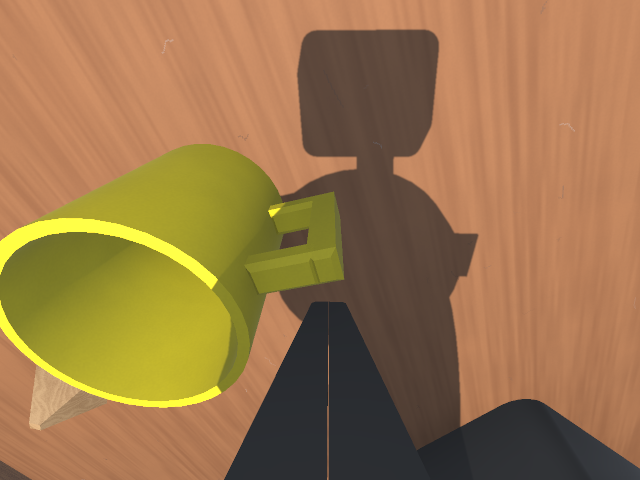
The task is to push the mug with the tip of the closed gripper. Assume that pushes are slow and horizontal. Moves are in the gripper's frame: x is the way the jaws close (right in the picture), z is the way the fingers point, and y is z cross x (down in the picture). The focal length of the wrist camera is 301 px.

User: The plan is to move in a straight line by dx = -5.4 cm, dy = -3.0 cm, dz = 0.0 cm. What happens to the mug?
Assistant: It slides, and turns counterclockwise by about 20° (seen from above).

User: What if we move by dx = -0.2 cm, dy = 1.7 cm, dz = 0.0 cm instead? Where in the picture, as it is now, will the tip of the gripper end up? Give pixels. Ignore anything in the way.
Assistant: (323, 346)

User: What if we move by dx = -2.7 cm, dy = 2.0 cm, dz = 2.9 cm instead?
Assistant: (261, 294)

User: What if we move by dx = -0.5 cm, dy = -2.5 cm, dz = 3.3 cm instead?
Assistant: (314, 184)

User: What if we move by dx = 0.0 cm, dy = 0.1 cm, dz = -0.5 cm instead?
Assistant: (328, 319)
